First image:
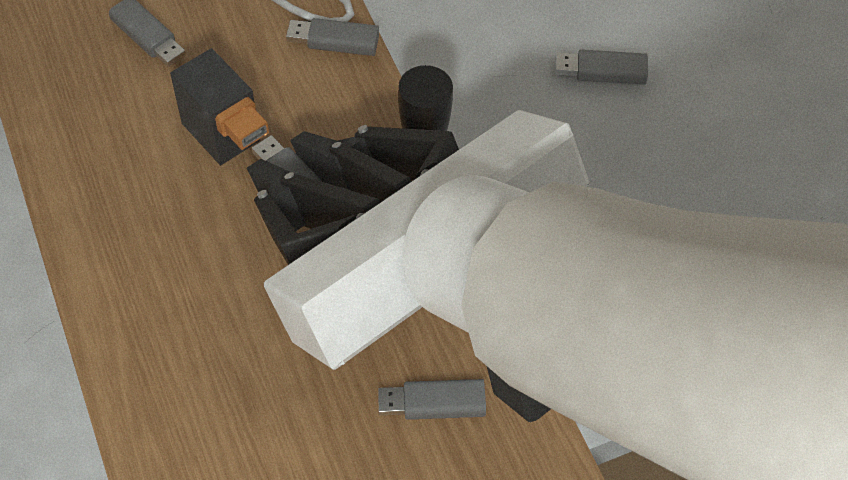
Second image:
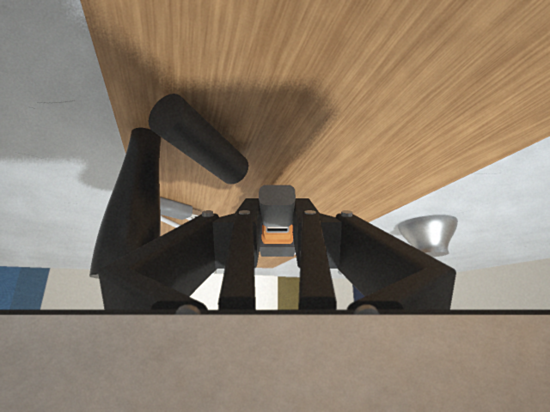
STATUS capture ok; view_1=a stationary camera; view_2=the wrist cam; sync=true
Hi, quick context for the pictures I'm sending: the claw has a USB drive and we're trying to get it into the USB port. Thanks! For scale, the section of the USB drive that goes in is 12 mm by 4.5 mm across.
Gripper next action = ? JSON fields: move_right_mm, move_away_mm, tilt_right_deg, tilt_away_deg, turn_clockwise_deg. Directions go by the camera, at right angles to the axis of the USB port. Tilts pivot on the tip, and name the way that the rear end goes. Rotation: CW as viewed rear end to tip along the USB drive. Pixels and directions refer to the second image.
{"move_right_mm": 0.0, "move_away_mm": 0.1, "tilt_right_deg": 0, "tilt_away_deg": 0, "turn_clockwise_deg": 0}
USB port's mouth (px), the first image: (254, 136)
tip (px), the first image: (261, 143)
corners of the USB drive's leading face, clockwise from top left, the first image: (251, 147), (271, 134), (272, 140), (252, 152)
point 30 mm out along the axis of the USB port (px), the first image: (291, 175)
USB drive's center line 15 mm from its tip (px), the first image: (280, 163)
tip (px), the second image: (277, 224)
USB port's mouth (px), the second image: (277, 227)
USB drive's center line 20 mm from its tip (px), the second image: (277, 214)
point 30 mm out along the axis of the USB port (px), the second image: (277, 212)
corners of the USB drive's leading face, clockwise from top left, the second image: (267, 221), (287, 221), (287, 228), (267, 228)
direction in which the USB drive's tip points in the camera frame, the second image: [0.00, 0.32, 0.95]
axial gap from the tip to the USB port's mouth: 6 mm
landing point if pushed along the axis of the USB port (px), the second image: (277, 227)
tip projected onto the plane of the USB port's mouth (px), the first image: (254, 136)
